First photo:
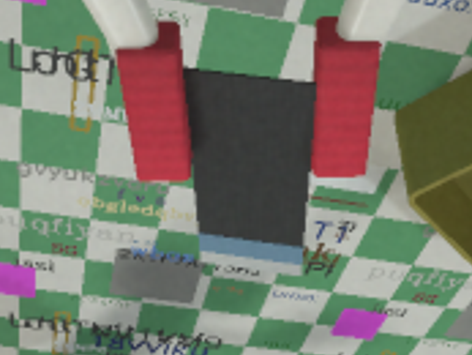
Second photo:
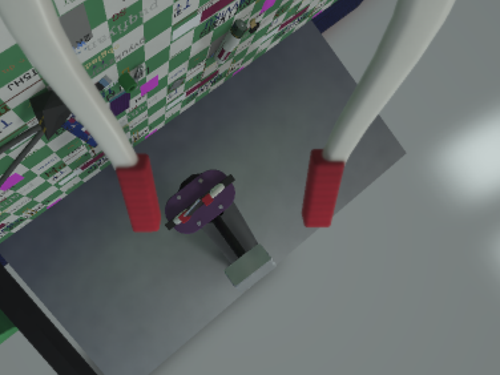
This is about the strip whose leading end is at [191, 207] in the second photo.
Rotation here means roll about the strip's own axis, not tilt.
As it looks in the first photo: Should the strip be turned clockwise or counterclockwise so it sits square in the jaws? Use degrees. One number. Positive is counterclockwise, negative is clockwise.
11
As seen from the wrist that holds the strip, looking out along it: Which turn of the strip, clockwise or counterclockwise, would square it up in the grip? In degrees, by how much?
Counterclockwise, 11°
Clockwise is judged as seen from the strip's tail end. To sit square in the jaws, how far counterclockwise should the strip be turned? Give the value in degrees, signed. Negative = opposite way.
11
